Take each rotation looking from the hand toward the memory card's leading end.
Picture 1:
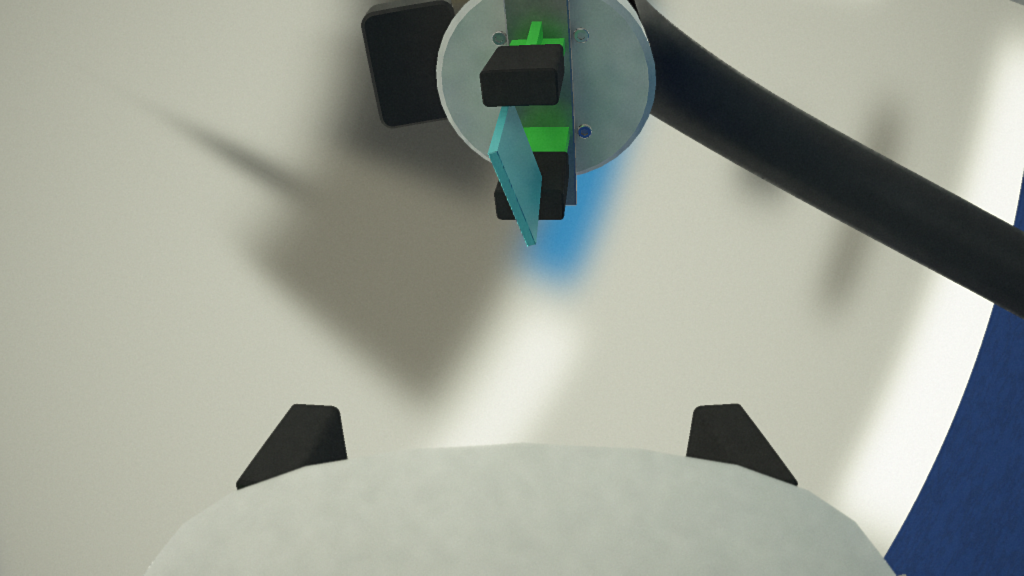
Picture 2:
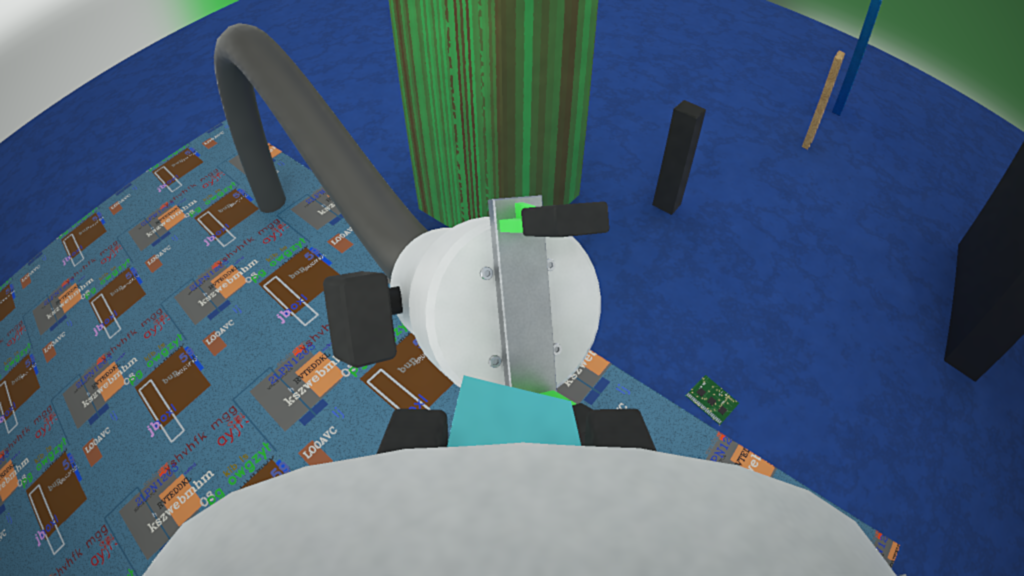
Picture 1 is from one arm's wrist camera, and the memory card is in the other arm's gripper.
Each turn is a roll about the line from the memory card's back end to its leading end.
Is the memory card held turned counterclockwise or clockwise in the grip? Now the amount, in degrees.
15.1° clockwise
